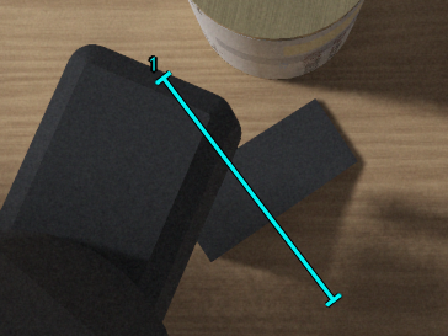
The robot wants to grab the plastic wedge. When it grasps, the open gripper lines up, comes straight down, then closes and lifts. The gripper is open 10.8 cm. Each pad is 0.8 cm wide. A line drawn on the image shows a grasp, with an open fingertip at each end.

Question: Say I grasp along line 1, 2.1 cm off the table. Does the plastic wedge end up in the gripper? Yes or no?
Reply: Yes
